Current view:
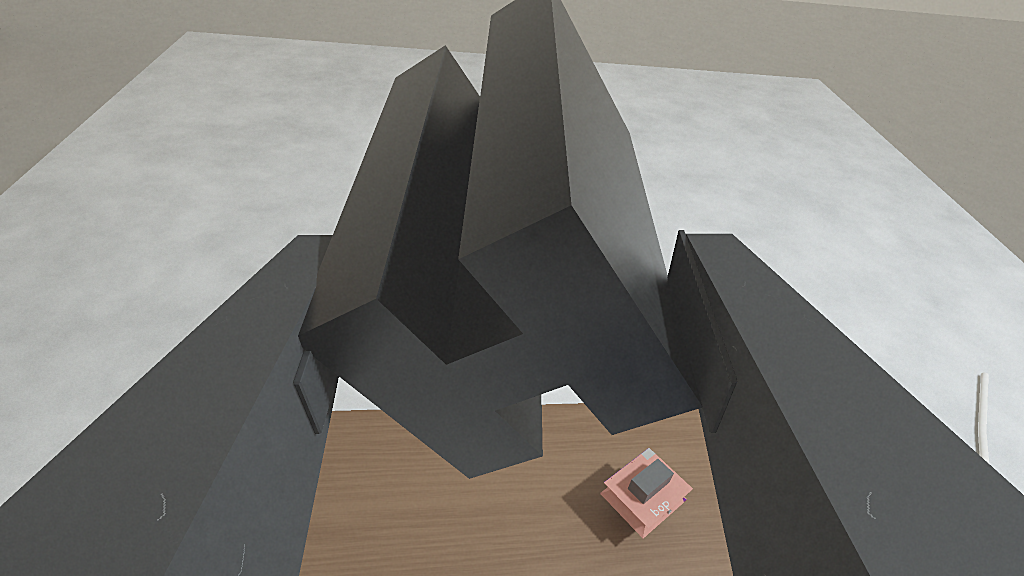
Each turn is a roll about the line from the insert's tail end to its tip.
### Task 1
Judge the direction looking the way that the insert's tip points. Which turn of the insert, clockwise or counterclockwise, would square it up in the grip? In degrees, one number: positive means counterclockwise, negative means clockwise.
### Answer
-31

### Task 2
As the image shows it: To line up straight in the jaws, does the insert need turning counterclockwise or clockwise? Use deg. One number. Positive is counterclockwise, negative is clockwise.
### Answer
-31

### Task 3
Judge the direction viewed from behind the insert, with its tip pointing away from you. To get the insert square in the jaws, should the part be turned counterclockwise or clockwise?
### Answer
clockwise
